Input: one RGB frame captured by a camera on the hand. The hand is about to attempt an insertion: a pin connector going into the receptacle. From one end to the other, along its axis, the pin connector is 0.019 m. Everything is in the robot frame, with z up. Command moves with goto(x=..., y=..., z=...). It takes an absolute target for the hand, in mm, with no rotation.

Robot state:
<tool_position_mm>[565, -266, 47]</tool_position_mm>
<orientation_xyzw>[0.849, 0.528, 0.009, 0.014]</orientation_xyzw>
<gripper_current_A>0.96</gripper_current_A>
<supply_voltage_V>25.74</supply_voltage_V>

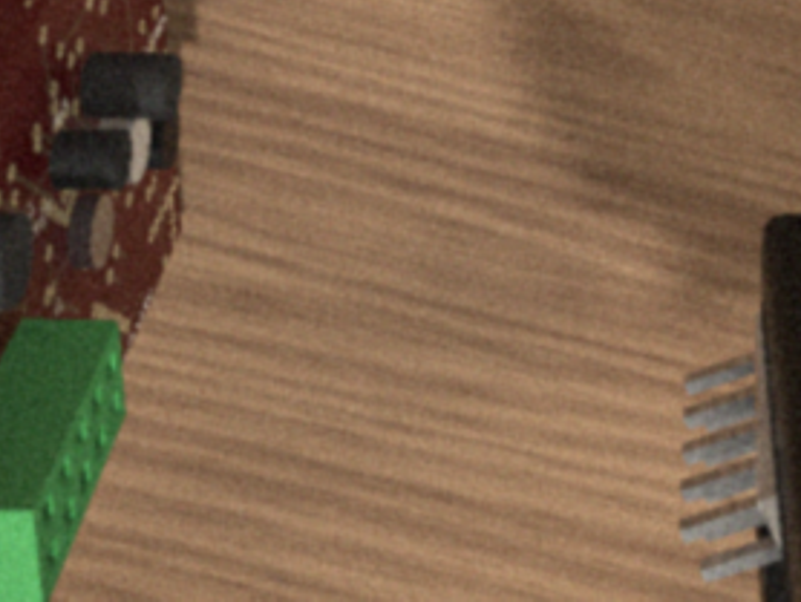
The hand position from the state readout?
[565, -266, 47]

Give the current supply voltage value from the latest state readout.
25.74 V
